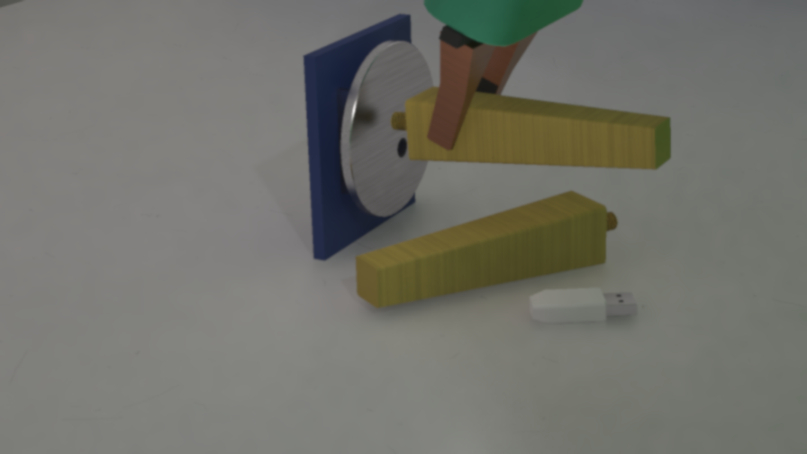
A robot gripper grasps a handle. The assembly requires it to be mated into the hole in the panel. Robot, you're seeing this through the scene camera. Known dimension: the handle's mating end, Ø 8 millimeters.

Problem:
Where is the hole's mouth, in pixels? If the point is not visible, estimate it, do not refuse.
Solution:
x=402, y=147
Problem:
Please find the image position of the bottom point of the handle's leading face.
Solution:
x=394, y=129
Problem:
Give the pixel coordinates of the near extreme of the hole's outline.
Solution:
x=397, y=147
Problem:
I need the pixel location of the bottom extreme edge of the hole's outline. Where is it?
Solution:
x=400, y=157
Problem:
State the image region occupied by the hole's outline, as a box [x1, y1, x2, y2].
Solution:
[397, 137, 407, 157]
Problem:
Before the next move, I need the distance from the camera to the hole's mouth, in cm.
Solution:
68.0 cm
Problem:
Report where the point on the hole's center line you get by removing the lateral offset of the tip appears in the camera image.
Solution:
x=413, y=149
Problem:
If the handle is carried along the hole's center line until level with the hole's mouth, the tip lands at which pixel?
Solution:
x=383, y=119
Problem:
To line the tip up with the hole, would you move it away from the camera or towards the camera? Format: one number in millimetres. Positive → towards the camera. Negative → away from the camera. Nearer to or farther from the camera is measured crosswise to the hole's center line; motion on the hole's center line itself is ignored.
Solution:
-19.9
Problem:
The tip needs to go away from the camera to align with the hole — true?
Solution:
Yes
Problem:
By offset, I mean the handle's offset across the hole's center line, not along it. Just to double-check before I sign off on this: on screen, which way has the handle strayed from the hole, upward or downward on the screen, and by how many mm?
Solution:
Upward, 11.0 mm
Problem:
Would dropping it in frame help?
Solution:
Yes
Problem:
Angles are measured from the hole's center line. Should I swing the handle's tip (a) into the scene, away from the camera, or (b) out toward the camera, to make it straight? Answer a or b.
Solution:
b
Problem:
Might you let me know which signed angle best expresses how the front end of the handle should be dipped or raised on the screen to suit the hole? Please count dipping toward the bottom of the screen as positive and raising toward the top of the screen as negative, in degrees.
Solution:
-2°
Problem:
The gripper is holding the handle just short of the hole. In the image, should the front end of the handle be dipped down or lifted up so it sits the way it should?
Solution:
up
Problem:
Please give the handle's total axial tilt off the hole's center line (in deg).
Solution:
3°
